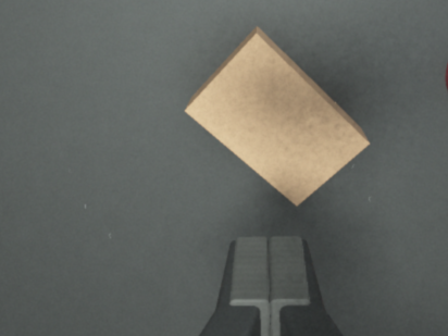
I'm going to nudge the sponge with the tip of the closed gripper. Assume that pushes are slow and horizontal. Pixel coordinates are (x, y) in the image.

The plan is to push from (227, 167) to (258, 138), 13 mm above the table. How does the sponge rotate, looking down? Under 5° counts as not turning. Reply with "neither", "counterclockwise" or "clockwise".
neither
